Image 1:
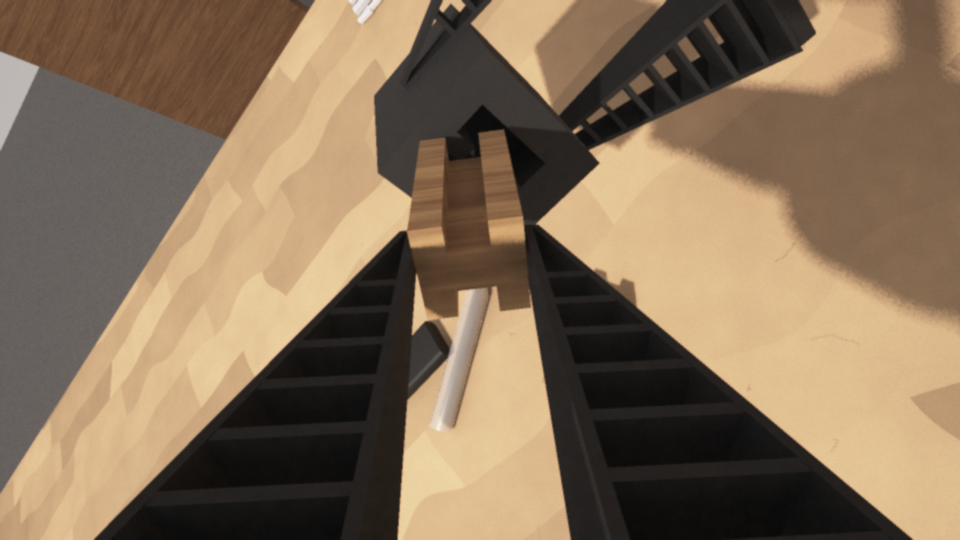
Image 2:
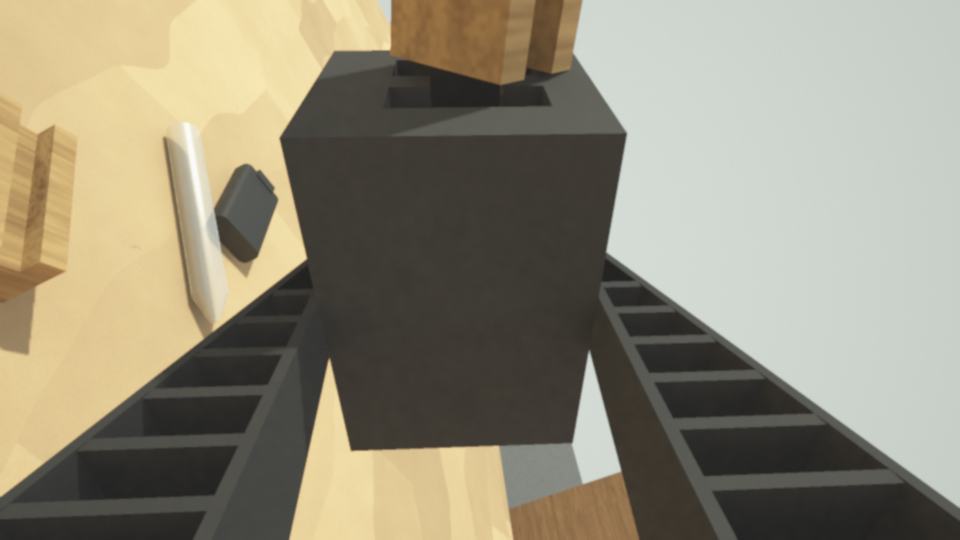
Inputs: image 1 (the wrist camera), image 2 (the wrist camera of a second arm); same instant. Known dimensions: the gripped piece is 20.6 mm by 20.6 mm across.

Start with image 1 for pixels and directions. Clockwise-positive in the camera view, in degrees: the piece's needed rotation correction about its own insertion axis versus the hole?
-39°

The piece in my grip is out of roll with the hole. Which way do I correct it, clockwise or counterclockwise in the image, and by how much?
Counterclockwise, by 39°.

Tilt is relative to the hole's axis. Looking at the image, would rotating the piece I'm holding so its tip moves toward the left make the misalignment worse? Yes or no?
No

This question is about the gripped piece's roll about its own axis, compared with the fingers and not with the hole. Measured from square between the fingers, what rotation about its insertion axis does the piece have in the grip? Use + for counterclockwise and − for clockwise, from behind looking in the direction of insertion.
5°

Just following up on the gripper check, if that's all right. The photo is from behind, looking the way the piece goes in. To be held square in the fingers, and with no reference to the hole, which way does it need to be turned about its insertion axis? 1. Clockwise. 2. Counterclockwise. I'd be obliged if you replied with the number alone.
1

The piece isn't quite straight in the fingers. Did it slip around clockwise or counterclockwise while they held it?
It slipped around counterclockwise, 5 degrees.

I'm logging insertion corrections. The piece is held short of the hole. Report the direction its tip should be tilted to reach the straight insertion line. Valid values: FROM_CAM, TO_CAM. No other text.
TO_CAM

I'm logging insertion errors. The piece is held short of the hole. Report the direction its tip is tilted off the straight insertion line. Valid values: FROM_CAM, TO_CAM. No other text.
FROM_CAM

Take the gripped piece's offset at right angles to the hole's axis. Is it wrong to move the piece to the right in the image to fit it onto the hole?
No

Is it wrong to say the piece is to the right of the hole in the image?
Yes

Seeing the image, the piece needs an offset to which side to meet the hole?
The right
